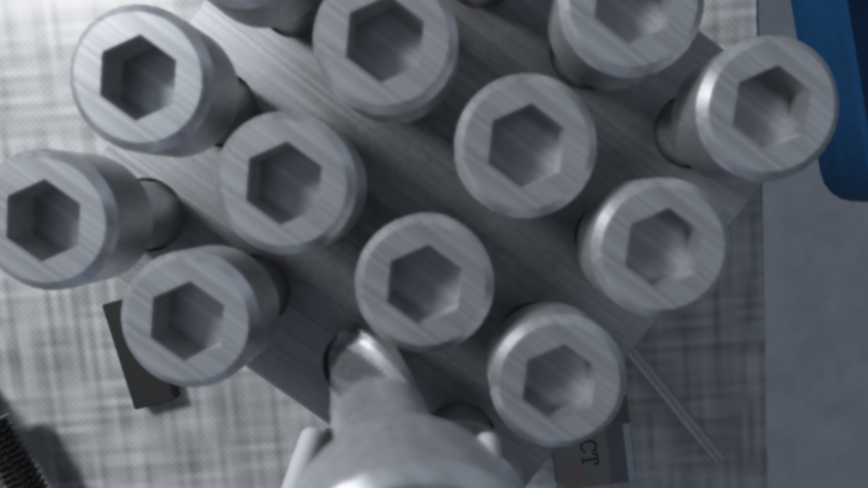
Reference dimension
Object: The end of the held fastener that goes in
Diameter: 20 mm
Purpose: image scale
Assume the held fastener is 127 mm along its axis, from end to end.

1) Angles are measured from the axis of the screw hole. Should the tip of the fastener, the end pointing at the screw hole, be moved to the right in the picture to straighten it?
Yes
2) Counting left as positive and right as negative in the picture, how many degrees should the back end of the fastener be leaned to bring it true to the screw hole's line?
10°
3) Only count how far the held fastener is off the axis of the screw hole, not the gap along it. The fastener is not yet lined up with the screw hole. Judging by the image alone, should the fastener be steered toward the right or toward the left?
Toward the left
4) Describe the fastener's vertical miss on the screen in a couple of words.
Too far up
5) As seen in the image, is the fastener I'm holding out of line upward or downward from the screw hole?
upward
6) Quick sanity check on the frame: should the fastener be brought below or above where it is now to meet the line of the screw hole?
Below
